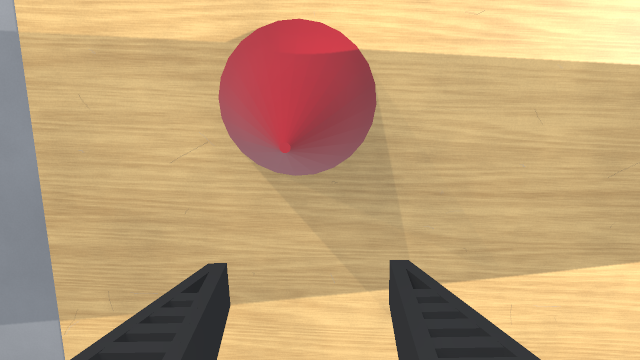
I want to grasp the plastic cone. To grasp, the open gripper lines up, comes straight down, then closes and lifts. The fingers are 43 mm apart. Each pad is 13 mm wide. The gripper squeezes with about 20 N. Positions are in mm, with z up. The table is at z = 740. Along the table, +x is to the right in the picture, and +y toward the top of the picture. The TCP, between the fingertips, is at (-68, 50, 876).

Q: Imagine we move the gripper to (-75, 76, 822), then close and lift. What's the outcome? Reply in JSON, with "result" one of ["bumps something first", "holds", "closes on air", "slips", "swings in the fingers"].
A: {"result": "holds"}

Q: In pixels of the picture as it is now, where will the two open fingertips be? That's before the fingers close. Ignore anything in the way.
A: (230, 141) and (354, 138)

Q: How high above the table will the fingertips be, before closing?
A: 82 mm

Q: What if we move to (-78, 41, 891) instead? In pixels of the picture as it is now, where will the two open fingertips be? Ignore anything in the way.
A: (178, 346) and (352, 344)

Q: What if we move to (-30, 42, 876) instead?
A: (368, 312) and (527, 309)
